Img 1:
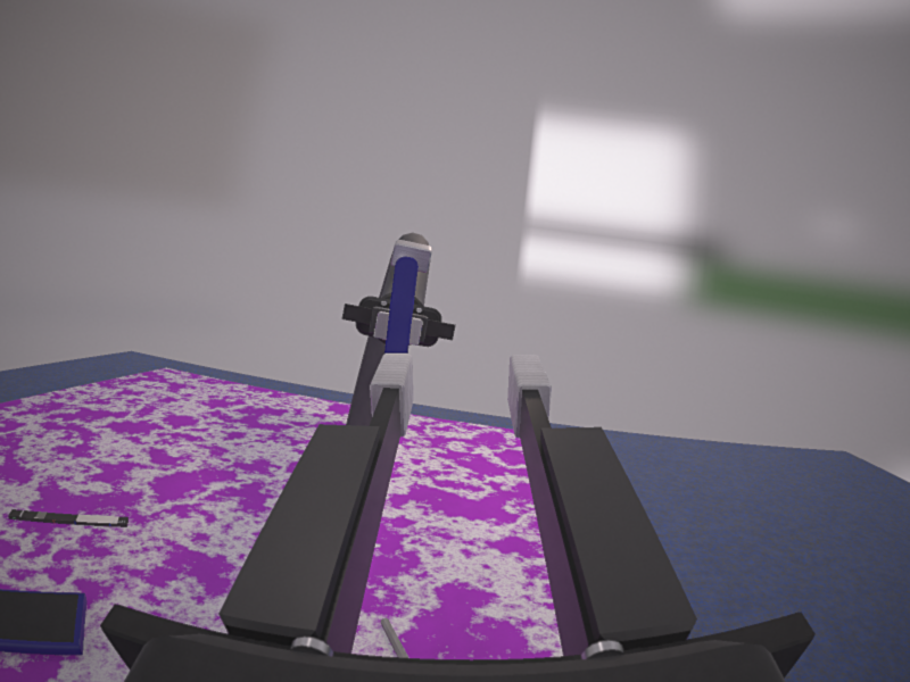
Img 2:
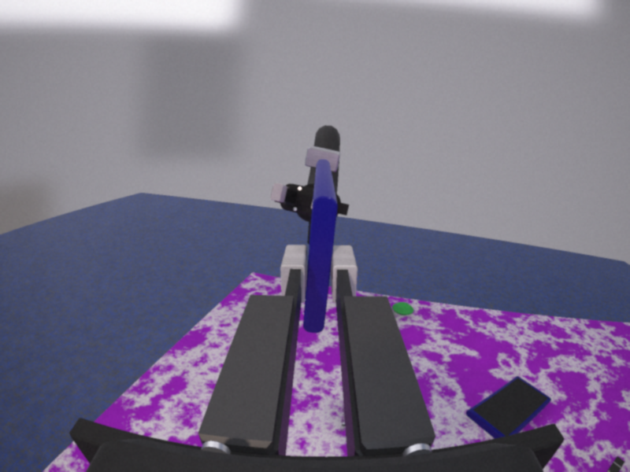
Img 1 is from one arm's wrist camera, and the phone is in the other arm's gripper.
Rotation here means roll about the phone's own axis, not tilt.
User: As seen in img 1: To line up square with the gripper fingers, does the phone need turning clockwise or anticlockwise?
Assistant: clockwise
